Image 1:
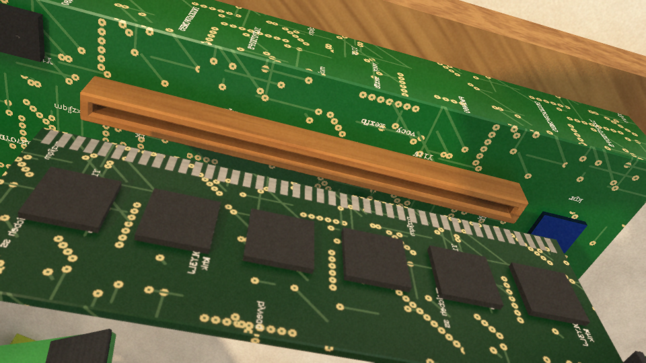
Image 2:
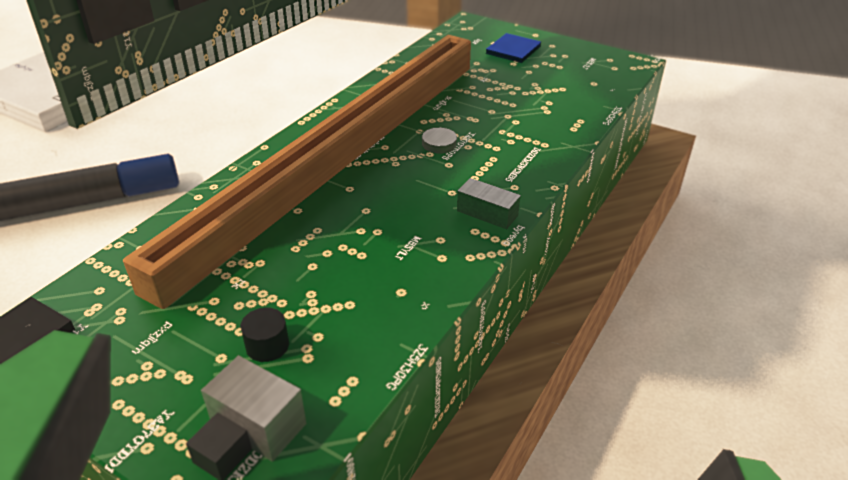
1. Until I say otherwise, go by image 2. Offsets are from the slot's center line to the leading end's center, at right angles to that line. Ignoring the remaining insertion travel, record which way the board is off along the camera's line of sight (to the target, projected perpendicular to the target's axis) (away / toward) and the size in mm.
Away, 4.4 mm
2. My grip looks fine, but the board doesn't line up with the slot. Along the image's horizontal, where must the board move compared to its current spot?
To the right of it.
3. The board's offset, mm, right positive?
-5.5 mm
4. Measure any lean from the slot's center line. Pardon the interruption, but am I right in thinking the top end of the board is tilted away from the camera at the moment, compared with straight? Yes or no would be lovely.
Yes
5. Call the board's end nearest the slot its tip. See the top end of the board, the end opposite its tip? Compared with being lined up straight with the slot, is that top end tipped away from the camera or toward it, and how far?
Away from the camera, 2 degrees.
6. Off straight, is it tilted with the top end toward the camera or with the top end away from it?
Top away
